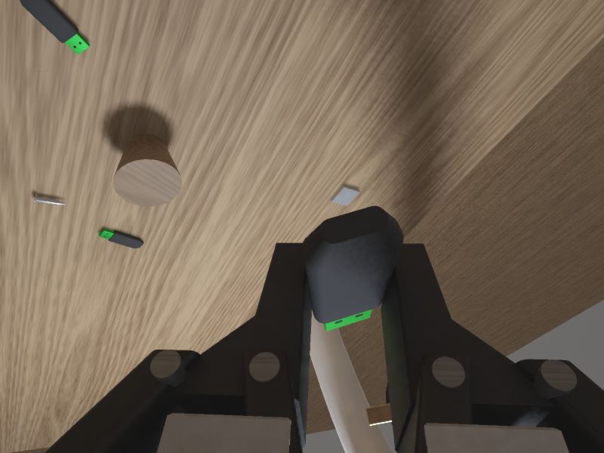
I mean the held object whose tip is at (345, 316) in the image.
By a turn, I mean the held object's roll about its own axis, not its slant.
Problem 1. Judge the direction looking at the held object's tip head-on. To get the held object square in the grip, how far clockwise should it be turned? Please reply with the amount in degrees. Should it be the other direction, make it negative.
-19
